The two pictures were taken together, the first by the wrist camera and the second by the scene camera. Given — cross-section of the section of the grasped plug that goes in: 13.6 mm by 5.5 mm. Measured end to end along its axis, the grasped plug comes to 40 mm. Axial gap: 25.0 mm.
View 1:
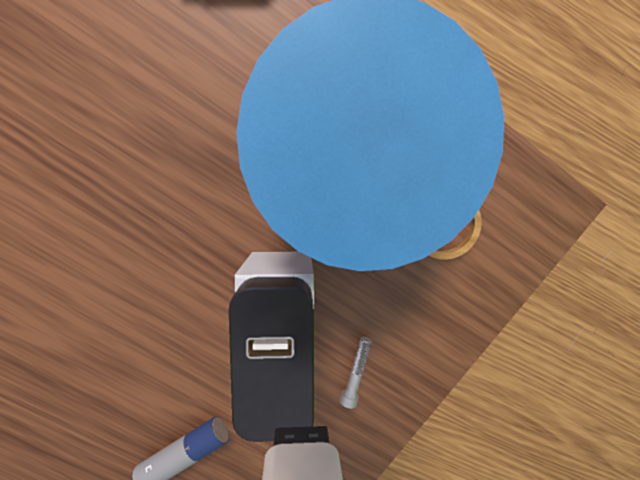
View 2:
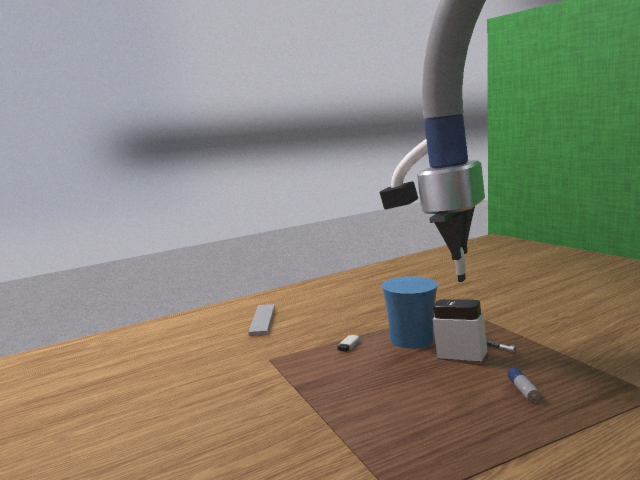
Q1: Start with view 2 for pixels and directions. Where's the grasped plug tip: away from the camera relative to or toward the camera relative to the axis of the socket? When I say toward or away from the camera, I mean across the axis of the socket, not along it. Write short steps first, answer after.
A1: View 2: tip at (462, 280), socket at (450, 303)
View 1: tip at (301, 436), socket at (270, 347)
Let g be the gap along the axis, d the offset away from view 2's camera, and s the offset to the right in view 2
s ≈ 15.8 mm
In view 2 it looks 25.2 mm out along the axis: 0.95 g + 0.31 d = 25.2
In view 1 it looks 12.2 mm across the axis (right is positive): 0.86 d + 0.5 s = 12.2
Solving: g = 24.9 mm, d = 5.0 mm
Answer: Away

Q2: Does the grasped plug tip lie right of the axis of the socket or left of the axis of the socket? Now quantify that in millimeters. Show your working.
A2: Tip at (462, 280), socket at (450, 303)
Gap along the axis ≈ 25.0 mm
Pushed straight in, it lands at (464, 300)
Its miss has a component of 13.8 px right
Scale that way ≈ 0.87 px/mm
Offset = 13.8 / 0.87 = 15.9 mm
Answer: 15.9 mm right

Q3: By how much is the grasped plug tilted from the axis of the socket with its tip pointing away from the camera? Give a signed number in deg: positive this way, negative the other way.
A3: -1
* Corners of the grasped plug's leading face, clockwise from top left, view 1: (274, 427), (327, 425), (327, 445), (275, 447)
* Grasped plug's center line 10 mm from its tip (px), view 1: (302, 463)
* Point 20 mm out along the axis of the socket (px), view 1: (264, 378)
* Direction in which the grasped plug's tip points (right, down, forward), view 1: [-0.06, -0.12, 0.99]
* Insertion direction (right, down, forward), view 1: [-0.05, -0.13, 0.99]
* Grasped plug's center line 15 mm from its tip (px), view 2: (460, 268)
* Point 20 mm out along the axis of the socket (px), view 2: (448, 286)
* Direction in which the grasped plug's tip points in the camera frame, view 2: [0.15, 0.98, 0.16]
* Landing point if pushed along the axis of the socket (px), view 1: (301, 387)

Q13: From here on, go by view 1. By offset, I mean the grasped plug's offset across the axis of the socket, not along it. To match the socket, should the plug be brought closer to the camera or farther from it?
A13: Closer

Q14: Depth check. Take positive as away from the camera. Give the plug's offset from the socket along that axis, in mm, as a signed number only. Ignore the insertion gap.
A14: +12.5
